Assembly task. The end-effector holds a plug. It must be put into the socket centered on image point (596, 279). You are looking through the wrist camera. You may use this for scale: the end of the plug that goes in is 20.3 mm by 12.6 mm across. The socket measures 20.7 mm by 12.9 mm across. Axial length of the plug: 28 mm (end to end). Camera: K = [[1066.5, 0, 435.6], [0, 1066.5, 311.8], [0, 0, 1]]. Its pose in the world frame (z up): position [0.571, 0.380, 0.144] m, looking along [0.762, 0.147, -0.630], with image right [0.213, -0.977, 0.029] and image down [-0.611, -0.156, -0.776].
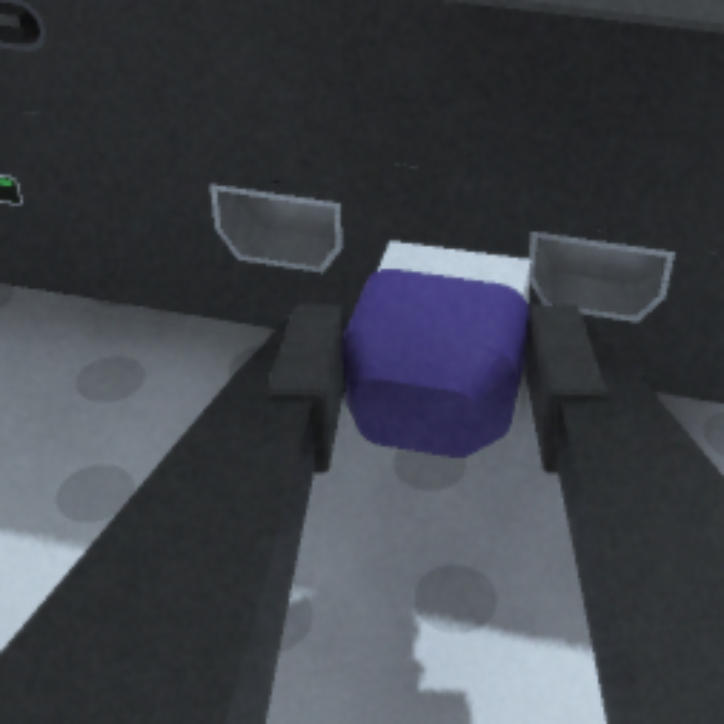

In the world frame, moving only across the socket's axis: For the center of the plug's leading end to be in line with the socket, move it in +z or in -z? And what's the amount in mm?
-z, 10 mm
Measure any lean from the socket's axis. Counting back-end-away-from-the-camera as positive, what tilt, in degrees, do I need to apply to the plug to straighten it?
-2 degrees
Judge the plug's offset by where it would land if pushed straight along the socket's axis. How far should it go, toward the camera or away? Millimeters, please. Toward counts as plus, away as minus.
-8 mm
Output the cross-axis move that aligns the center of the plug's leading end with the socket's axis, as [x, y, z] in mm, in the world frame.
[0.0, -19.3, -10.4]
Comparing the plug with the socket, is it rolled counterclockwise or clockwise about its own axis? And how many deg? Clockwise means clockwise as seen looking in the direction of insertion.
Counterclockwise, 1 degree
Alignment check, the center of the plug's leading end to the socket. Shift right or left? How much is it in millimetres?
Right, 20 mm
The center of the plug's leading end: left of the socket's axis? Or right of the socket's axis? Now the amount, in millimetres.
Left, 20 mm
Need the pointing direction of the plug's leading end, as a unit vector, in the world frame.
[1.00, 0.00, 0.04]
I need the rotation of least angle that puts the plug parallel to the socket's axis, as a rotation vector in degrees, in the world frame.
[0, 2, 0]
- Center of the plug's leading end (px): [459, 283]
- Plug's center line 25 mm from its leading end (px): [420, 404]
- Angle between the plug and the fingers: 23 degrees
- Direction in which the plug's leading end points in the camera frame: [0.21, -0.64, 0.74]
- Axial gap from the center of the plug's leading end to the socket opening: 20 mm
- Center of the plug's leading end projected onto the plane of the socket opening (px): [484, 209]
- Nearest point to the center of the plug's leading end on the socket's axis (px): [583, 358]
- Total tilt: 2 degrees
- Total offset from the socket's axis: 22 mm
